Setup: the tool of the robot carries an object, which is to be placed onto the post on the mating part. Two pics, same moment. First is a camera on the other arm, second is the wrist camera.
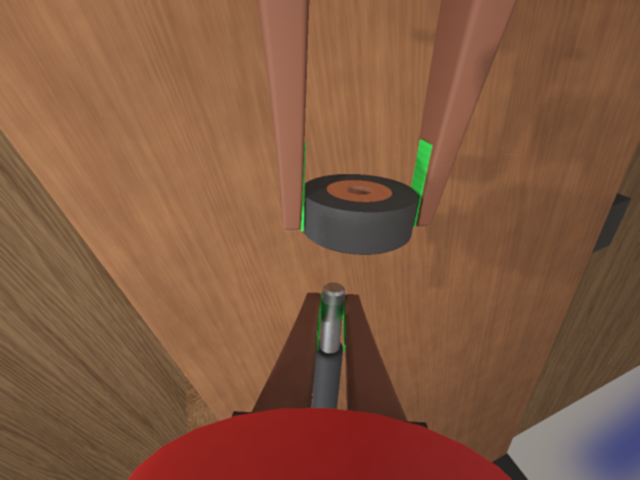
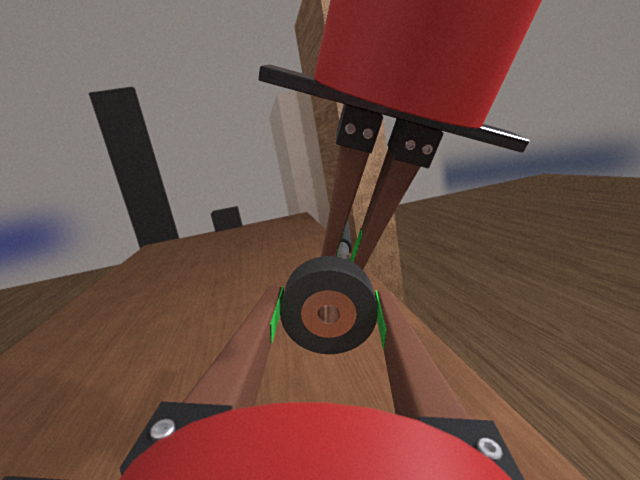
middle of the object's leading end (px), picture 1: [355, 228]
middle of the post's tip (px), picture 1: [334, 287]
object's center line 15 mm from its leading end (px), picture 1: [359, 192]
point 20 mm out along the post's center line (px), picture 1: [337, 246]
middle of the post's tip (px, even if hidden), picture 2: [342, 271]
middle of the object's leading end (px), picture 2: [328, 296]
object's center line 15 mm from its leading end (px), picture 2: [328, 313]
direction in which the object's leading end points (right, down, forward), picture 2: [0.03, -0.35, 0.94]
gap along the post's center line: 28 mm
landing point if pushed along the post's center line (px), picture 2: [329, 270]
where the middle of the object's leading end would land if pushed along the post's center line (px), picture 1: [349, 286]
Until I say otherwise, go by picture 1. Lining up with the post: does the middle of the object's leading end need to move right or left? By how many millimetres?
left, 7 mm
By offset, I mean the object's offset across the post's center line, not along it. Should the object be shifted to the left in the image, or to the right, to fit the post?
It should be shifted to the left.
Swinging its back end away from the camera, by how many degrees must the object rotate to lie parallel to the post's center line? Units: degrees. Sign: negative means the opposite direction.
0.2
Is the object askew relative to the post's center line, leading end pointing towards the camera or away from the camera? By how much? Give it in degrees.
away, 0.2 deg
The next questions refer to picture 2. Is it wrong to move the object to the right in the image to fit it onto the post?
No
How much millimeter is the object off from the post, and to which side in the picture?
7 mm to the left
